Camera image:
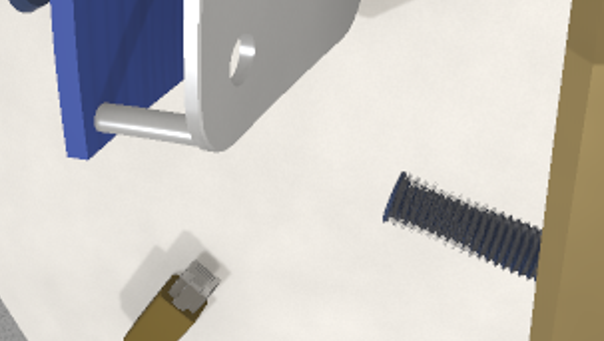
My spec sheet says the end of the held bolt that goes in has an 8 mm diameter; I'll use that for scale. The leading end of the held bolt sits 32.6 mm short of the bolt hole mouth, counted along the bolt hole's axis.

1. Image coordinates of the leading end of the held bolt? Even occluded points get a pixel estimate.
[392, 195]
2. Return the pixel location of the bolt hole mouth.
[242, 59]
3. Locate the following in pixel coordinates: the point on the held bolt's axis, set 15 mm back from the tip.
[490, 235]
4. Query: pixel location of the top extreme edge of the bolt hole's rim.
[249, 32]
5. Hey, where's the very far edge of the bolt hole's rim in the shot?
[252, 62]
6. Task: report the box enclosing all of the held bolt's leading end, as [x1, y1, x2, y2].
[381, 170, 402, 221]
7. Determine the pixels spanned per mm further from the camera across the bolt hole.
2.4
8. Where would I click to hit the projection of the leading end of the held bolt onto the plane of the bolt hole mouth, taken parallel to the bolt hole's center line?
[185, 155]
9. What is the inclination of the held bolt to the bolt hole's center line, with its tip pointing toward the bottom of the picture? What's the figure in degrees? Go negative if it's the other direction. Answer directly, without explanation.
-9
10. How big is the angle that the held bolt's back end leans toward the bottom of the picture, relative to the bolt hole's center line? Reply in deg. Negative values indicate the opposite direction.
9
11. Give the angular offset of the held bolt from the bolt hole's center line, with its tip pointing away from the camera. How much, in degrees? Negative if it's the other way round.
-5
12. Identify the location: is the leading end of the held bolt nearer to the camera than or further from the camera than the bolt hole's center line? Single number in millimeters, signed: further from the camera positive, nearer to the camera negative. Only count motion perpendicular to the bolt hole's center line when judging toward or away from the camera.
-13.8
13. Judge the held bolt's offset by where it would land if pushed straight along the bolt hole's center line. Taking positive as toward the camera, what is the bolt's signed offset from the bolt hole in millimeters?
+13.8 mm
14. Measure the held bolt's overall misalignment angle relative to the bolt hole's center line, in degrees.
10
